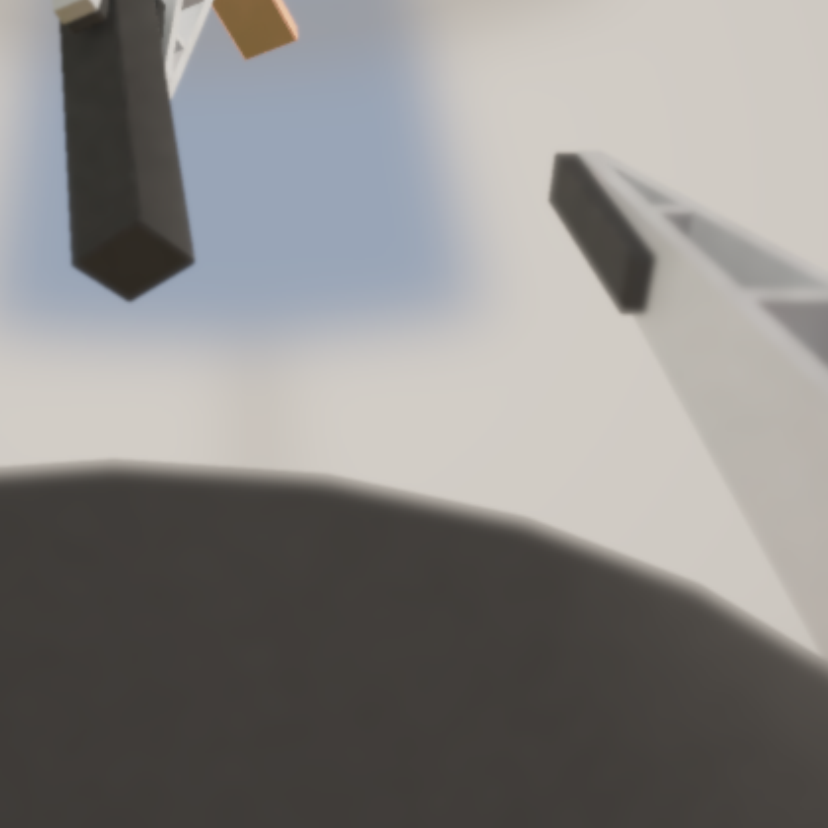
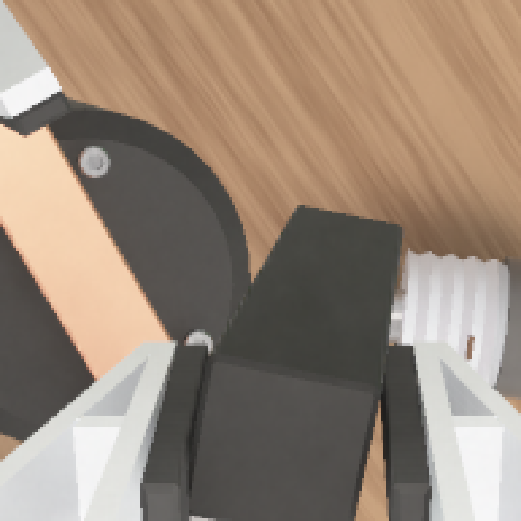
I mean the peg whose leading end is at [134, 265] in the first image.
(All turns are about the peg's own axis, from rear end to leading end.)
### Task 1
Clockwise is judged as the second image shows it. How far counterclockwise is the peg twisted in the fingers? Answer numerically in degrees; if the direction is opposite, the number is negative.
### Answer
-11

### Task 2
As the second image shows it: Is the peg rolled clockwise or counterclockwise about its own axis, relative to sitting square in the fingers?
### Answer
Clockwise

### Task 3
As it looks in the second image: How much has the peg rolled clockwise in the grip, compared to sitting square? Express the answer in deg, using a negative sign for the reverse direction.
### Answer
+11

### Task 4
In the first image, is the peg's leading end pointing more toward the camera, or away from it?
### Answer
Toward
